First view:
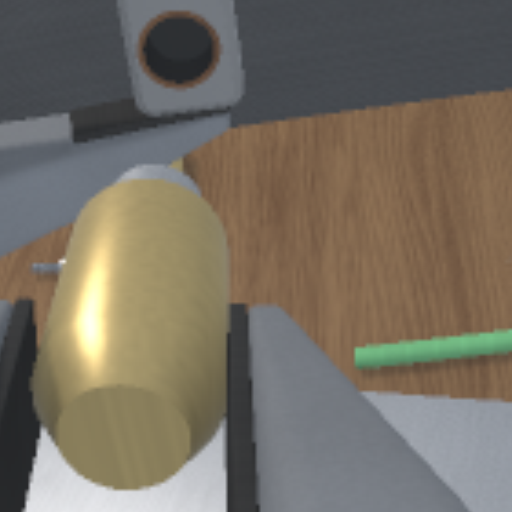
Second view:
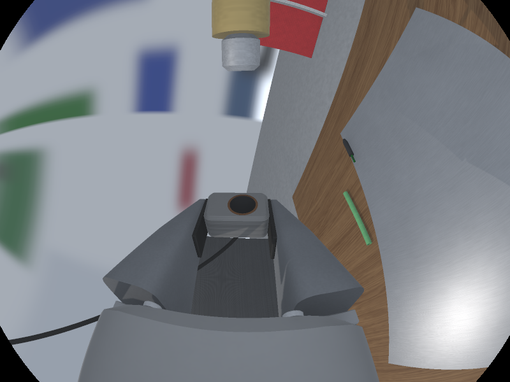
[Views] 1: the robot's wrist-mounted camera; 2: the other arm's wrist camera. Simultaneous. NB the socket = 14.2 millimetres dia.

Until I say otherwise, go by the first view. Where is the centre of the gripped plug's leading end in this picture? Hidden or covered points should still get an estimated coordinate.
[155, 203]
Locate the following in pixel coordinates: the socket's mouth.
[178, 50]
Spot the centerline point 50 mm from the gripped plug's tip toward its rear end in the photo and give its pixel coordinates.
[125, 422]
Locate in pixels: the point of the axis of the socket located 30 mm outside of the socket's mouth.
[173, 105]
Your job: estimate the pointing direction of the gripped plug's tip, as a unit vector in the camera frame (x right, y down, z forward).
[-0.03, -0.47, 0.88]
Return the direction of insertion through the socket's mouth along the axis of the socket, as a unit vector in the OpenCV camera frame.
[-0.05, -0.49, 0.87]
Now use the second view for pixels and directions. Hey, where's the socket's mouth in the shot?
[242, 204]
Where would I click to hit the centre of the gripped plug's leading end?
[241, 70]
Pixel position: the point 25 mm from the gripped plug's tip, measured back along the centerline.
[240, 9]
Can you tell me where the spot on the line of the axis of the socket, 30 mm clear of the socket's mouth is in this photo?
[241, 154]
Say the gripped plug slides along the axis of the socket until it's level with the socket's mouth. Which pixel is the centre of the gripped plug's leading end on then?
[242, 205]
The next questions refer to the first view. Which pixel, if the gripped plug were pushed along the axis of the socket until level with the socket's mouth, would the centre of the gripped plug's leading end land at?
[173, 50]
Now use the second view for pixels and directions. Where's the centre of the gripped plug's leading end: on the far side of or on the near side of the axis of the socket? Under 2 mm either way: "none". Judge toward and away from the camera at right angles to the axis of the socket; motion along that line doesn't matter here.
none
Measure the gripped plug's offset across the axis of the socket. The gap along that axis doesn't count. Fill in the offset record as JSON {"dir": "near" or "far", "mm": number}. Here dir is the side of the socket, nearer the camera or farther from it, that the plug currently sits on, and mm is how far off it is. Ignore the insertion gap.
{"dir": "near", "mm": 1.1}
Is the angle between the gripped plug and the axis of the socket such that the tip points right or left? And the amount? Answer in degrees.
right, 1 degree
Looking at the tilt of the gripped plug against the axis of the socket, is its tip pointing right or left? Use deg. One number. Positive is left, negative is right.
-1
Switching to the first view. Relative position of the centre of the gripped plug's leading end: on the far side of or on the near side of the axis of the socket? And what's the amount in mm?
far side, 0.2 mm
